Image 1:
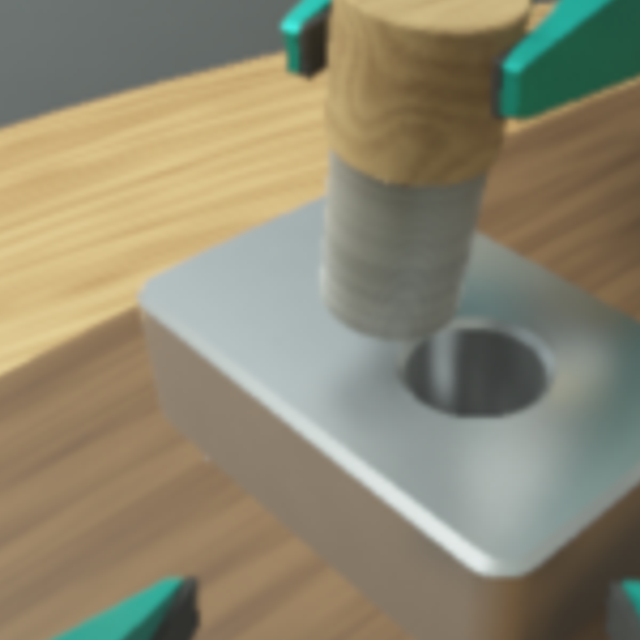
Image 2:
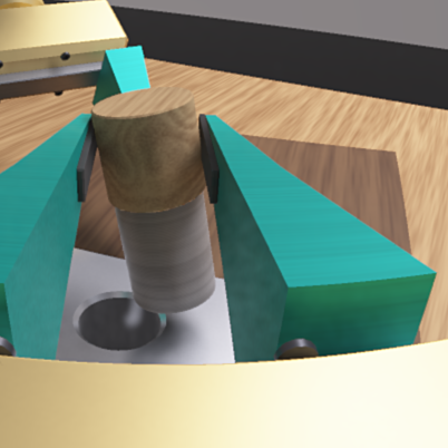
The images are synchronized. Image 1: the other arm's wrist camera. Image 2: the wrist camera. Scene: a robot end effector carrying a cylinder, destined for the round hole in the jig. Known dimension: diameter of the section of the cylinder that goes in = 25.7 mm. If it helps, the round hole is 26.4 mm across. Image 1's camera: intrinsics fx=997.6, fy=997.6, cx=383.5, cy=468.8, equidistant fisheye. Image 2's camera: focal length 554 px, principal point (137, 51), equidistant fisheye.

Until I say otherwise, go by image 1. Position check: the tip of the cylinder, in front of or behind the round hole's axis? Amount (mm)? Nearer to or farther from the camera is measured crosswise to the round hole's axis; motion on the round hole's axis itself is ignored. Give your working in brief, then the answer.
Image 1: tip at (390, 290), round hole at (476, 364)
Image 2: tip at (174, 288), round hole at (119, 319)
Let g be the gap along the axis, d the offset away from image 1's camera, and s the offset to the right in image 1
s ≈ -15.7 mm
In image 1 it looks 12.7 mm out along the axis: 0.78 g + 0.63 d + 0.04 s = 12.7
In image 2 it looks 9.1 mm out along the axis: 0.75 g - 0.61 d - 0.26 s = 9.1
Solving: g = 11.9 mm, d = 6.4 mm
Answer: Behind, 6.4 mm
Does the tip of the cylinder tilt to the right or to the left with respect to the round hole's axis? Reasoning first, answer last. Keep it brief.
Tip at (390, 290)
50 mm back along its center line: (425, 48)
If it were straight, that would be at (385, 27)
The difference has a component of 41.2 px to the right
At about 6.68 px/mm, that's 41.2 / 6.68 = 6.2 mm
Its top leans asin(6.2 / 50) = 7° that way, so its tip points to the left
Answer: Left
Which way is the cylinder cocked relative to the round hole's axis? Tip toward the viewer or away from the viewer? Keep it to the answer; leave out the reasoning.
Away
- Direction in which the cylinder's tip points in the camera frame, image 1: [-0.10, 0.59, 0.80]
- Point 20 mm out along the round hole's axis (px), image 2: (118, 270)
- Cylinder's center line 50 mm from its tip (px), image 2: (148, 139)
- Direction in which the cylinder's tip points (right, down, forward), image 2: [0.17, 0.97, 0.16]
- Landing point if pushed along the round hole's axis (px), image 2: (172, 317)
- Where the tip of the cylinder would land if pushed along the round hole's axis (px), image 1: (391, 342)
